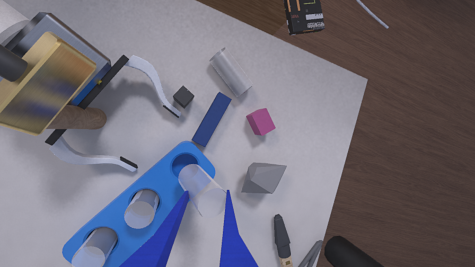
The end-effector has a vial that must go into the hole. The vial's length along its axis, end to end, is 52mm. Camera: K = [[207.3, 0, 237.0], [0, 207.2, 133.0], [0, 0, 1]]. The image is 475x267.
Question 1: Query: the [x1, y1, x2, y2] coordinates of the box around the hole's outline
[171, 154, 198, 180]
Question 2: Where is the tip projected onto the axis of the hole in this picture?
(185, 172)
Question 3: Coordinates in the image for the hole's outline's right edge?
(198, 166)
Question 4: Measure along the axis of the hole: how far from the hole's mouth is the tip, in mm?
Can't tell exactly when looking along the axis: about 6 to 30 mm. A look from the side would settle it.
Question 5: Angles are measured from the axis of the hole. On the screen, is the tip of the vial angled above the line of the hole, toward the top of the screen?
Yes
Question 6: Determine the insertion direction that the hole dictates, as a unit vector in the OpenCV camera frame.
[-0.26, -0.04, 0.97]
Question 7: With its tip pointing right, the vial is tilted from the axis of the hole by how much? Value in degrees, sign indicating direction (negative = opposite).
-16
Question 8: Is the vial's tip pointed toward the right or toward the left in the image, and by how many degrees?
Toward the left, 16°
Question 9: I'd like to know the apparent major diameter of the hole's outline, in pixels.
27
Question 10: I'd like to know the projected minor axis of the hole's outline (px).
26
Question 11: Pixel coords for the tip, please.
(190, 175)
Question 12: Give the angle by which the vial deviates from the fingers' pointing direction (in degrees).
31
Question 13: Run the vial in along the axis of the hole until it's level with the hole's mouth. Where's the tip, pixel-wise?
(190, 170)
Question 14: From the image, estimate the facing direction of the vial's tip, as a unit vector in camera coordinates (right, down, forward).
[-0.51, -0.22, 0.83]
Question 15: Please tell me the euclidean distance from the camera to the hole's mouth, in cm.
23.0 cm
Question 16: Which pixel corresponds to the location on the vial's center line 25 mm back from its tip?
(200, 187)
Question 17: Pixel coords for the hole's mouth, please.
(185, 167)
